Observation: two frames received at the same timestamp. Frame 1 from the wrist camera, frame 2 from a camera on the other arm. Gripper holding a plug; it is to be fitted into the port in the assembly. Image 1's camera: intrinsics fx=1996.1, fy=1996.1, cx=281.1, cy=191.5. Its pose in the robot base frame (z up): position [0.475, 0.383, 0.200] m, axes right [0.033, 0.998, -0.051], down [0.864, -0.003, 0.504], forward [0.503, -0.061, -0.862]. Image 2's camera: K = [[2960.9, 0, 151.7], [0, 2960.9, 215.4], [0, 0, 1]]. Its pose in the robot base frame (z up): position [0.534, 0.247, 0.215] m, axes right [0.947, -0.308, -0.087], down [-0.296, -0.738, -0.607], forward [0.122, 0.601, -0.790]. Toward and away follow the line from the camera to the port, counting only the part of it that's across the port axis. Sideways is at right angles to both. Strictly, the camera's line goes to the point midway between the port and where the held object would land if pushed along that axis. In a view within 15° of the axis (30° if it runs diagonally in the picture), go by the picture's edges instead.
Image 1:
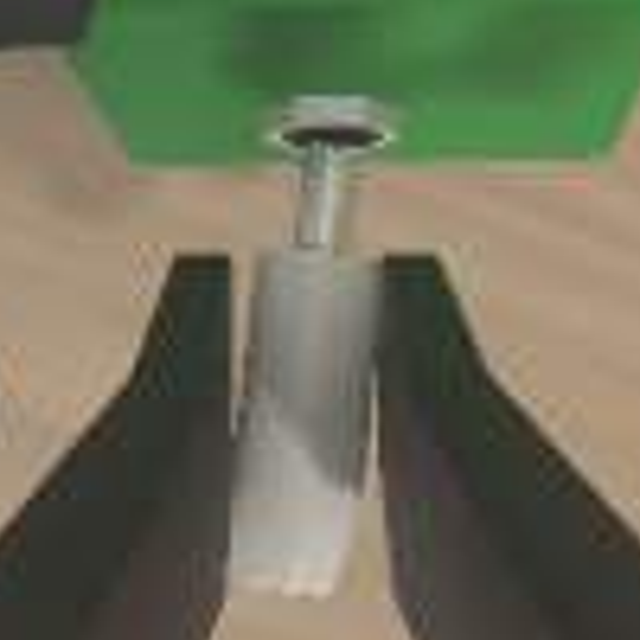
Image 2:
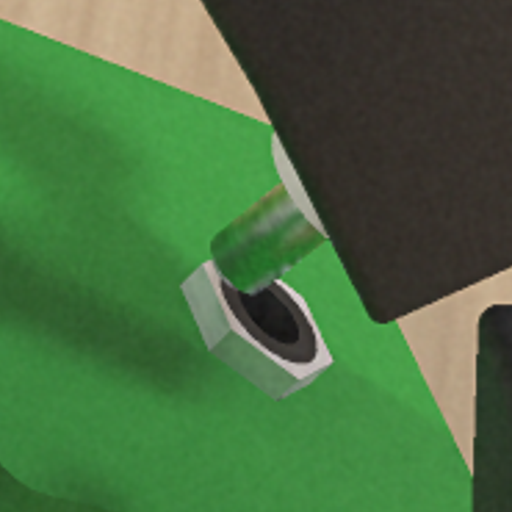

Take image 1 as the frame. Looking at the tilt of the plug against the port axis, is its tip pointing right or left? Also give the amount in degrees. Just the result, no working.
right, 6°
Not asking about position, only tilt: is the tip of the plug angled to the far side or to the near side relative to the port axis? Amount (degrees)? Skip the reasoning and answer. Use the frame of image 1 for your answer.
0°
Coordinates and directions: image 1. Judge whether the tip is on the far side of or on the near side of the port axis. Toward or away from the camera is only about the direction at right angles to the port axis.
near side
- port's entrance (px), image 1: [331, 137]
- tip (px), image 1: [333, 146]
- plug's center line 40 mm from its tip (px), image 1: [287, 576]
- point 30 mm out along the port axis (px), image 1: [333, 446]
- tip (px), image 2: [229, 269]
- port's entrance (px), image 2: [268, 313]
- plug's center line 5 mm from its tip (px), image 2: [275, 233]
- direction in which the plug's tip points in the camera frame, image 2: [-0.67, 0.55, 0.50]
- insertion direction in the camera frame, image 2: [-0.64, 0.63, 0.43]
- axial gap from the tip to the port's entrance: 2.4 mm
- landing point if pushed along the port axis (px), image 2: [209, 289]
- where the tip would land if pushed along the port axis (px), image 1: [333, 121]
